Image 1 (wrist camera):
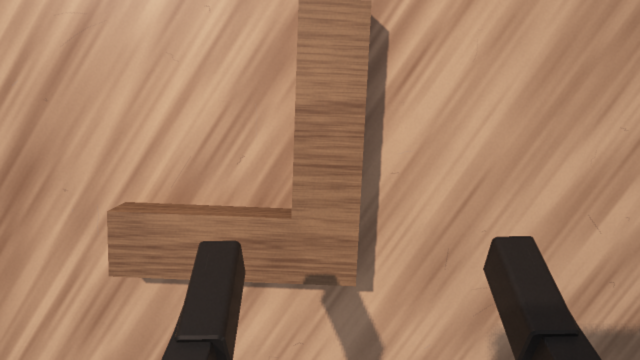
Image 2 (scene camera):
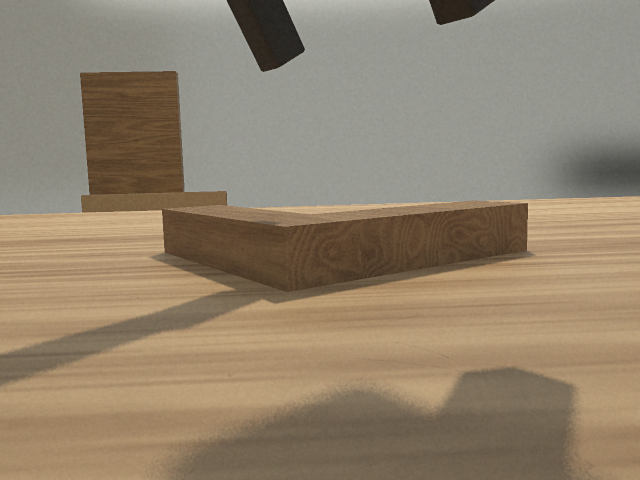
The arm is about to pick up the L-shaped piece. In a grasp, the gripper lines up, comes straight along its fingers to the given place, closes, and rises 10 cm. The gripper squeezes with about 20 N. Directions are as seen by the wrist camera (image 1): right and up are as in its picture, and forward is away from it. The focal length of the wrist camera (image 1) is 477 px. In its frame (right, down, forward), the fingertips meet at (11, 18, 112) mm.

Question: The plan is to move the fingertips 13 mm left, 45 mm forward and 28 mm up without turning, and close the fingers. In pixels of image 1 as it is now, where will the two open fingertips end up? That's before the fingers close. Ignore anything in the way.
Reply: (226, 150) and (400, 148)

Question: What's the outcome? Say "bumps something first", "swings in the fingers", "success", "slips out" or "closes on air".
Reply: success

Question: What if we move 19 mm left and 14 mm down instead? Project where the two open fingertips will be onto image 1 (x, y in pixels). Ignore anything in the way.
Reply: (163, 315) and (406, 311)

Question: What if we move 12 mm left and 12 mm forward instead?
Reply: (204, 249) and (424, 246)

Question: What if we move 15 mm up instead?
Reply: (243, 192) and (486, 188)

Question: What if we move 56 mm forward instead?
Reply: (269, 231) and (430, 228)

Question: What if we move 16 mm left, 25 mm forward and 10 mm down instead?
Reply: (202, 277) and (400, 274)

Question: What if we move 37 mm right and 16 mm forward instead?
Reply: (393, 247) and (606, 244)
